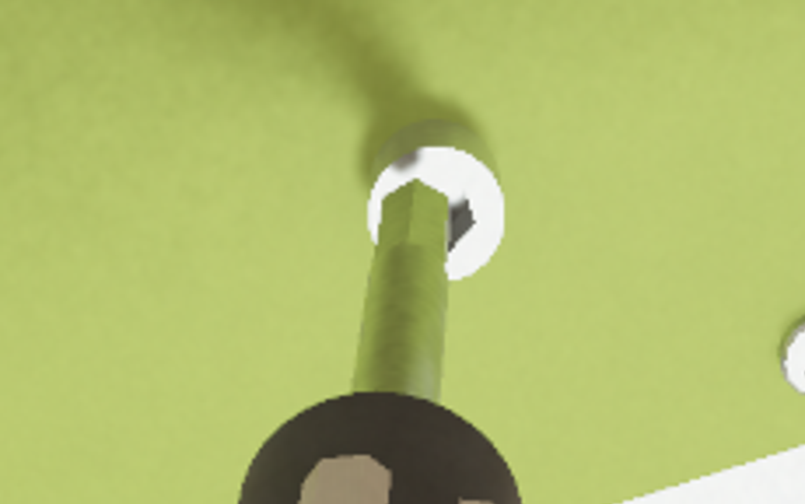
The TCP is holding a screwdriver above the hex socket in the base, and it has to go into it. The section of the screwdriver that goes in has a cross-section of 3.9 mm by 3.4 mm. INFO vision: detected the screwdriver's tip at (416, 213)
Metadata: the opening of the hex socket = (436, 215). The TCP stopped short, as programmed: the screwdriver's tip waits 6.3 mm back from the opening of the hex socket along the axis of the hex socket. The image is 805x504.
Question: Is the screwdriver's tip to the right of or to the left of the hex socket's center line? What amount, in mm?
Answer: Left, 1.1 mm
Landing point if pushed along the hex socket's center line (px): (415, 178)
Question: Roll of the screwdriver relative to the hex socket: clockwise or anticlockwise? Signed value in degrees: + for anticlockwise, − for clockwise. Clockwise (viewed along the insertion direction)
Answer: -18
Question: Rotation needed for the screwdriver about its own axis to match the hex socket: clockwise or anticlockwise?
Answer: Anticlockwise
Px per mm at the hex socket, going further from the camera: 18.4
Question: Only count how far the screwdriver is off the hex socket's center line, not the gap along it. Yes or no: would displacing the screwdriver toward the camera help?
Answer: No
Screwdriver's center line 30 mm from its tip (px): (388, 456)
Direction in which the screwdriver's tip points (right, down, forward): [0.01, -0.56, 0.83]
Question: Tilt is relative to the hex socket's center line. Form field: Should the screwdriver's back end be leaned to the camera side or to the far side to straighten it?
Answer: The back end should be leaned 2° to the camera side.
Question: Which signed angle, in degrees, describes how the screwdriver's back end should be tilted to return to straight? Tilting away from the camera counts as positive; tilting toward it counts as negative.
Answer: -2°
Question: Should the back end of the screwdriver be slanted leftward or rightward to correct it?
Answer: It should be slanted rightward.
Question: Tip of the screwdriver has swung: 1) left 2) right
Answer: 2
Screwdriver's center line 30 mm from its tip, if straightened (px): (424, 425)
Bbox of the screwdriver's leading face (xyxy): [383, 177, 449, 247]
